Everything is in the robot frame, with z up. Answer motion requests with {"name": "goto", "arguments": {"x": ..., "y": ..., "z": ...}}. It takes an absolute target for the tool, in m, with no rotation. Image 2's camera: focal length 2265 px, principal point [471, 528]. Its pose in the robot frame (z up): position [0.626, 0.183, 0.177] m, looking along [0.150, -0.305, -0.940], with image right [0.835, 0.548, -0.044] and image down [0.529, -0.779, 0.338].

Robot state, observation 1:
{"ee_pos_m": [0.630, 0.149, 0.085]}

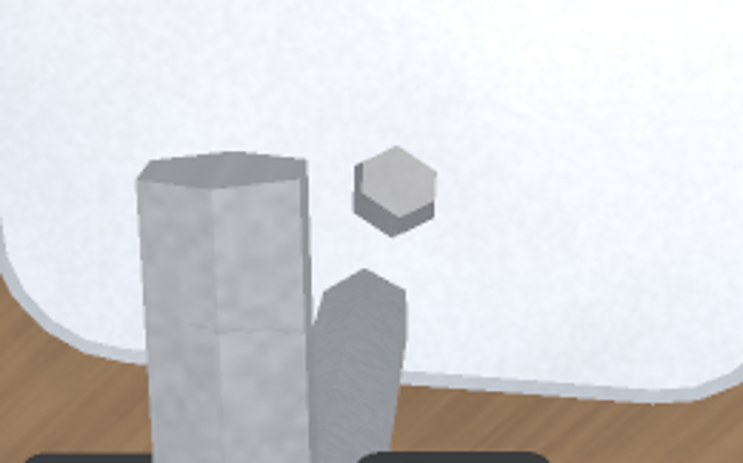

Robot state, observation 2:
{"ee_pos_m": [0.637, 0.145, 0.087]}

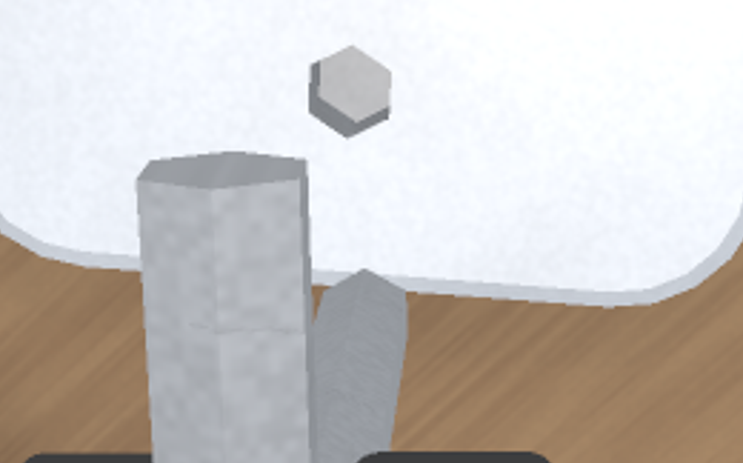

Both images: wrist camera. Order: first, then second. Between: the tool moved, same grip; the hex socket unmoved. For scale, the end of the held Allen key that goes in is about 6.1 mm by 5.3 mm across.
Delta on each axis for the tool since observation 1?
[0.007, -0.004, 0.002]
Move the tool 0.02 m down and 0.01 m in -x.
{"name": "goto", "arguments": {"x": 0.627, "y": 0.145, "z": 0.067}}
